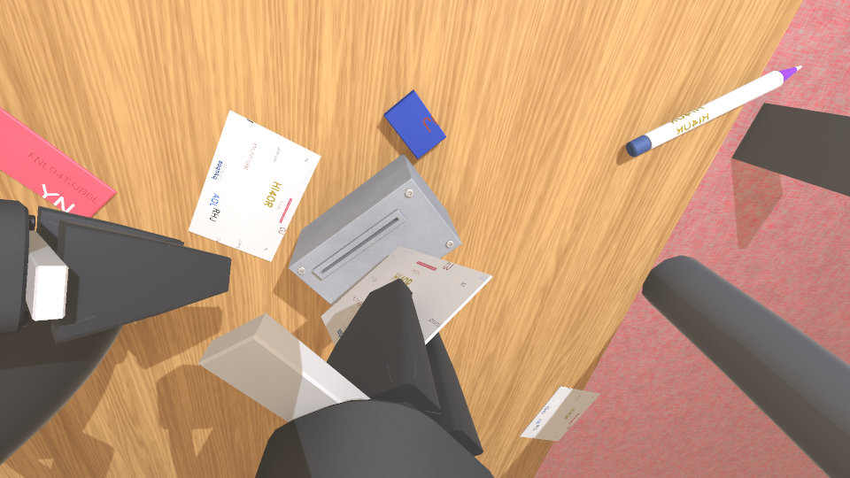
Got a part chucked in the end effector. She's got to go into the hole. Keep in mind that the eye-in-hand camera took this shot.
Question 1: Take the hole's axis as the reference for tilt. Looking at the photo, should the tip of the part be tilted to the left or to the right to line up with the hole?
To the right.
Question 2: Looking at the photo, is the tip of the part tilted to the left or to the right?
To the left.
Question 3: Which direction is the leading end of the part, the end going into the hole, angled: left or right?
left
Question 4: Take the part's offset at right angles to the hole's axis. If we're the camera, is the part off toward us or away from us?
away from us
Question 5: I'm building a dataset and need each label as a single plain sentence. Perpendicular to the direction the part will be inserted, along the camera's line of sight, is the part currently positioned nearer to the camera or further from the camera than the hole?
It is positioned further from the camera.
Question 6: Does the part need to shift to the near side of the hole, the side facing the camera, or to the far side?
near
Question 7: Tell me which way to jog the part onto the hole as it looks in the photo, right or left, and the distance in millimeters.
Left, 2.5 millimeters
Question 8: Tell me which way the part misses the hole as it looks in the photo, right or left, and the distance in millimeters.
Right, 2.5 millimeters
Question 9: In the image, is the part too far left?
No
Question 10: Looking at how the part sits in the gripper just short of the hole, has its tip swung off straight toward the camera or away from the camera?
Its tip has swung 23.9° away from the camera.
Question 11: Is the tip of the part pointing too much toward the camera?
No
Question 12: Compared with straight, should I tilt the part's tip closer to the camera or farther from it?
Closer to the camera.
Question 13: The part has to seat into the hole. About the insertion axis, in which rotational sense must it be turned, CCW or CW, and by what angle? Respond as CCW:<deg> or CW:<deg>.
CCW:3.1
